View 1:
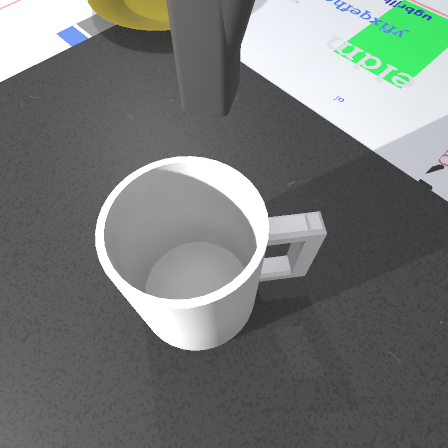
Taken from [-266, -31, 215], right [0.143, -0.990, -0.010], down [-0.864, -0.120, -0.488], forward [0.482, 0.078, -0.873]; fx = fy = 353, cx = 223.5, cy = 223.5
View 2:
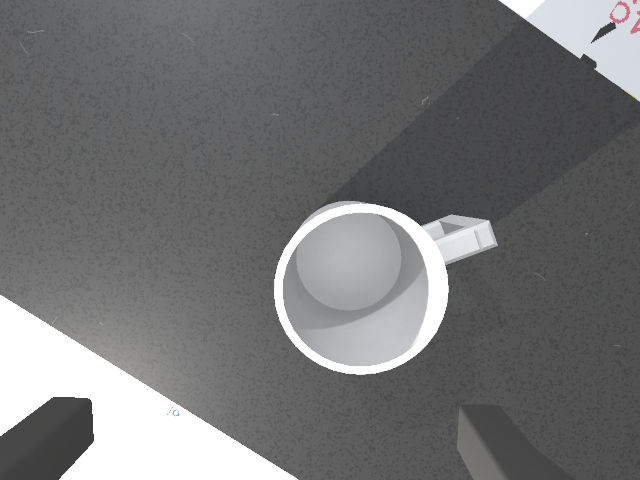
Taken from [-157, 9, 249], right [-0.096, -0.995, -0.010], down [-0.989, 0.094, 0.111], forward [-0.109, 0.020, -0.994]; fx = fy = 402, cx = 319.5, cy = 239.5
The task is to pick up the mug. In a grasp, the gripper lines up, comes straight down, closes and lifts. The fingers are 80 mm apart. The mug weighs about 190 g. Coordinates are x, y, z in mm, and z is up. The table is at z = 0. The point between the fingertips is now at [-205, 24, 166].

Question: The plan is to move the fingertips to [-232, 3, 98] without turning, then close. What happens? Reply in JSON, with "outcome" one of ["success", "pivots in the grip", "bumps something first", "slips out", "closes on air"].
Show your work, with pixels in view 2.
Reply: Open fingertips: [255, 383] and [458, 386]
Their height above the table: 98 mm
Way in: clear.
Between the pads: nothing. They close 11 mm short of it.
Answer: {"outcome": "closes on air"}

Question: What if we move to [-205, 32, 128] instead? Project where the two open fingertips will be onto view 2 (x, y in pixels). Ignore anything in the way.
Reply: [138, 355] and [392, 359]
